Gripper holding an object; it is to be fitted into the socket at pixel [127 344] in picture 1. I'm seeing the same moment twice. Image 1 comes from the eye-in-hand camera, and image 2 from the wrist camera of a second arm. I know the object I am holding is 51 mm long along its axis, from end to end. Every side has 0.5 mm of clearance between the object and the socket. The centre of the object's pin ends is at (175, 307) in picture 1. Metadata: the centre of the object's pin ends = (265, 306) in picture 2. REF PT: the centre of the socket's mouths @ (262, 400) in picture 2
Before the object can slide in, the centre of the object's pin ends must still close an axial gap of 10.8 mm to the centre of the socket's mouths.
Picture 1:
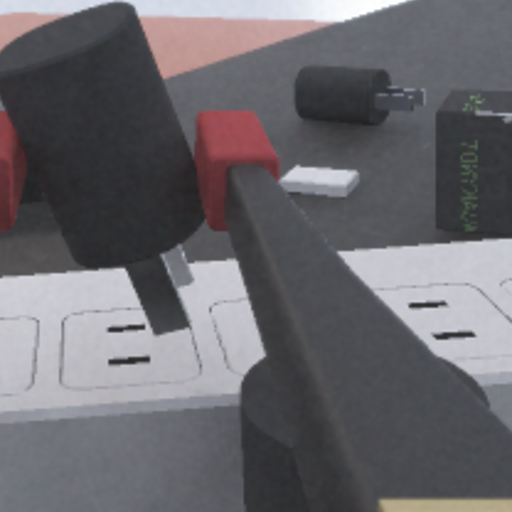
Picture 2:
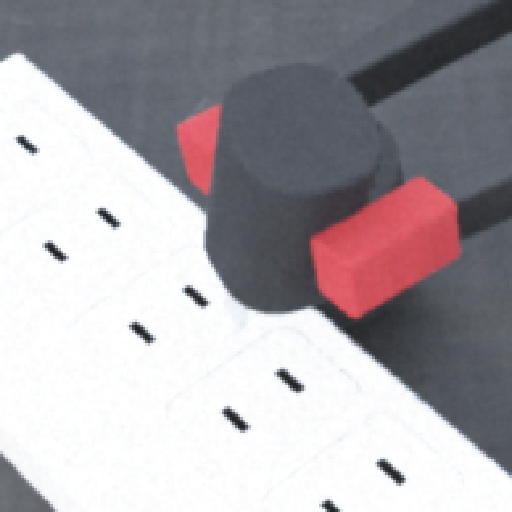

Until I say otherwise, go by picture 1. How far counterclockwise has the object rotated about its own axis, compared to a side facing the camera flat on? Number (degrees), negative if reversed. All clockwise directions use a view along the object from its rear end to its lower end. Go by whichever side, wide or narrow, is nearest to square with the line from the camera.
-16
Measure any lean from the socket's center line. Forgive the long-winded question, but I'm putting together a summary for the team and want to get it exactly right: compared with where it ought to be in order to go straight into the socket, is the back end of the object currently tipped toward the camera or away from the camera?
Toward
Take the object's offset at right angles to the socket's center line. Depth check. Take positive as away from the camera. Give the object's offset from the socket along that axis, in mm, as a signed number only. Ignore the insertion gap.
-9.4
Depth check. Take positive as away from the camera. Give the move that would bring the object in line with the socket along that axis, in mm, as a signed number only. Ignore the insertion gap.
+9.4
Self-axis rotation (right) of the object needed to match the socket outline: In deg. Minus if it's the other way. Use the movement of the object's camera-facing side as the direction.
11
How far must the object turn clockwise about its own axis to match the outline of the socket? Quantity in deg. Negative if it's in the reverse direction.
-11
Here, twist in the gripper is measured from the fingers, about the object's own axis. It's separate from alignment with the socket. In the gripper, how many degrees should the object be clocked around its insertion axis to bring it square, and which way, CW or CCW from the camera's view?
7° CCW
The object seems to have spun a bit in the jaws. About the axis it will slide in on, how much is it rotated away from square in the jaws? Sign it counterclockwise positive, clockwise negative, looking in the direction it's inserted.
-7°
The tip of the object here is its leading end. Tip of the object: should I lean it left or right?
Left.
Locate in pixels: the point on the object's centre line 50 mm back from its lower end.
(64, 42)
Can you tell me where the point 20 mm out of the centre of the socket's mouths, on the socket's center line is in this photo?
(120, 239)
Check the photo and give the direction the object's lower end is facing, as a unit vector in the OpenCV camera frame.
[0.36, 0.88, 0.31]
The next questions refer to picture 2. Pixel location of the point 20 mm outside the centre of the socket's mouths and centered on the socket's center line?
(242, 327)
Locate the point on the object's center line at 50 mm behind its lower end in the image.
(302, 131)
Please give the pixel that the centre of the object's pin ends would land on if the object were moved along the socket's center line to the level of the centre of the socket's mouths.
(276, 345)
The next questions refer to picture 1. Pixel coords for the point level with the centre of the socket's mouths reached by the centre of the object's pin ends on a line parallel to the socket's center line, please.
(179, 366)
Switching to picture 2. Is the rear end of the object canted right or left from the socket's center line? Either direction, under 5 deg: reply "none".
Right
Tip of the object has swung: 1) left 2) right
1
